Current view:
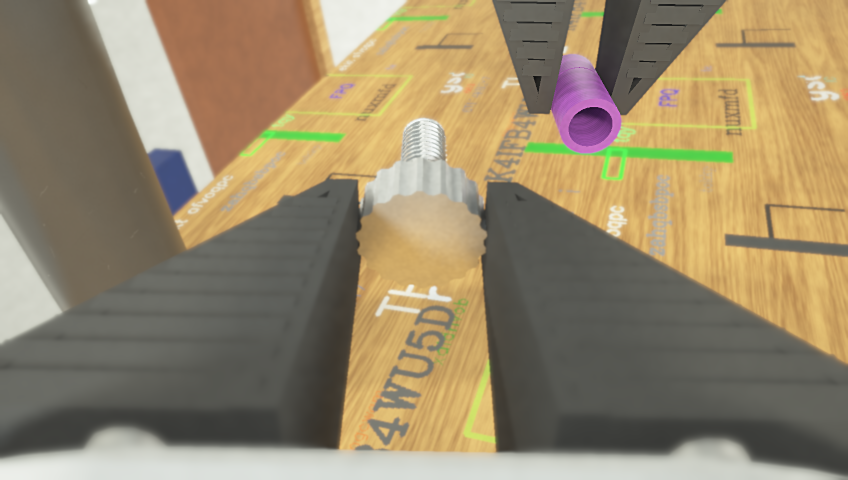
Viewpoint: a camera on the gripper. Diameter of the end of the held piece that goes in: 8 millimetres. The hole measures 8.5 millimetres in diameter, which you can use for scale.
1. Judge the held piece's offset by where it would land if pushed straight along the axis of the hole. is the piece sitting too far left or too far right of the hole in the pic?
too far left

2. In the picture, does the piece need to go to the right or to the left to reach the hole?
It needs to go to the right.

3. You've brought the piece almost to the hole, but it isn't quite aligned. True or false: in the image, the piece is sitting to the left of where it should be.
True

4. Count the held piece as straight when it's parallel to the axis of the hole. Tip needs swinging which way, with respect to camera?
Away from the camera.

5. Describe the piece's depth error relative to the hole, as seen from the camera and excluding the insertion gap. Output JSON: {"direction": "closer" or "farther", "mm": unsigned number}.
{"direction": "closer", "mm": 11.8}

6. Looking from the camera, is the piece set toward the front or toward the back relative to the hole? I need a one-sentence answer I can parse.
It is set toward the front.

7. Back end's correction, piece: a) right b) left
a

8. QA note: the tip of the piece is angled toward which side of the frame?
Right
